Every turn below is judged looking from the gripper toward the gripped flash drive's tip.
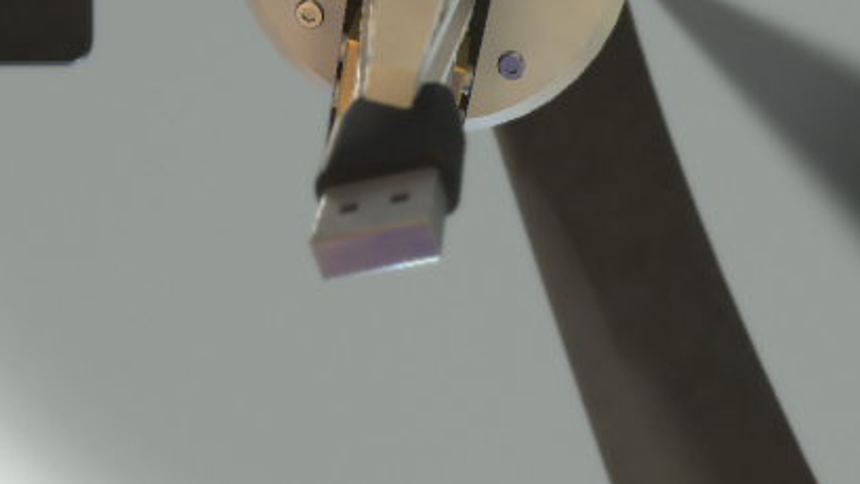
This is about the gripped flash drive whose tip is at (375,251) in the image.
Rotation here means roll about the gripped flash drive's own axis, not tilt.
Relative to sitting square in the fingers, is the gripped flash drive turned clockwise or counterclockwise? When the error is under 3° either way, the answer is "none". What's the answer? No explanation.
clockwise
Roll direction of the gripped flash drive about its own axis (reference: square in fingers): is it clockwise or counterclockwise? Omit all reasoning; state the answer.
clockwise
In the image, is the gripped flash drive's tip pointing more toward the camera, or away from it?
toward
